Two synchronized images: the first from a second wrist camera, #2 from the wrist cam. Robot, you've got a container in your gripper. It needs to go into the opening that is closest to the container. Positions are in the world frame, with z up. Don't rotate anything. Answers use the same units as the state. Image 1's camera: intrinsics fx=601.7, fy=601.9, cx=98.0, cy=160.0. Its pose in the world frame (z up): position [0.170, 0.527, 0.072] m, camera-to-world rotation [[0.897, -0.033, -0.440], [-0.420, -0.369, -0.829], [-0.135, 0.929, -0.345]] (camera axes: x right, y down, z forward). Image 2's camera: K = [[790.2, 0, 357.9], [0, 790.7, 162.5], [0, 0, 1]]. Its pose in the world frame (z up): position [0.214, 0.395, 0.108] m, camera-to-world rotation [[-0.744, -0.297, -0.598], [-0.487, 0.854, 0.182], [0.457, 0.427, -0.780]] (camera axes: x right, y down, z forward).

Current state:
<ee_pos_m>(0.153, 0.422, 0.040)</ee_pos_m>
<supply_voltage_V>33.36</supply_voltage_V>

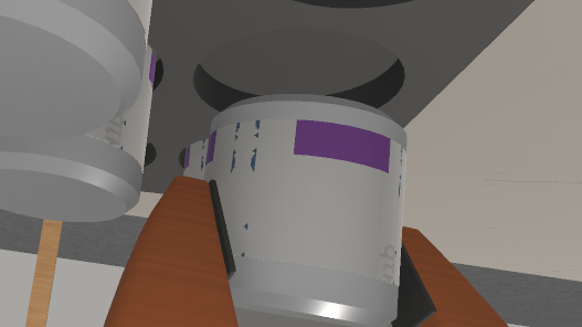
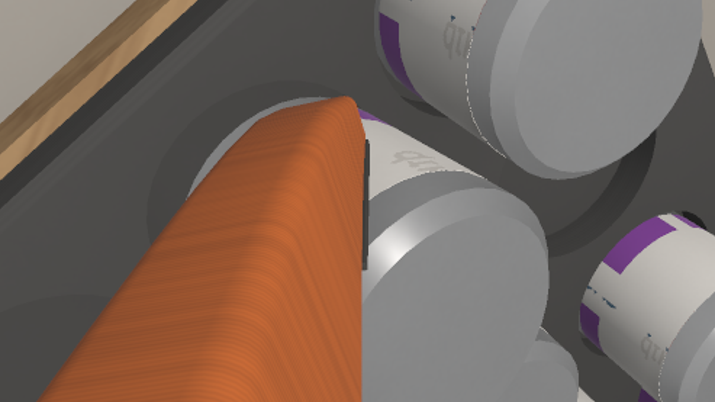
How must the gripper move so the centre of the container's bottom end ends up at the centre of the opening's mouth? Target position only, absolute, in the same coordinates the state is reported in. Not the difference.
(0.151, 0.424, 0.033)
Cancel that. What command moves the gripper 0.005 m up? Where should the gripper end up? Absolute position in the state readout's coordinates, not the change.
(0.153, 0.422, 0.045)
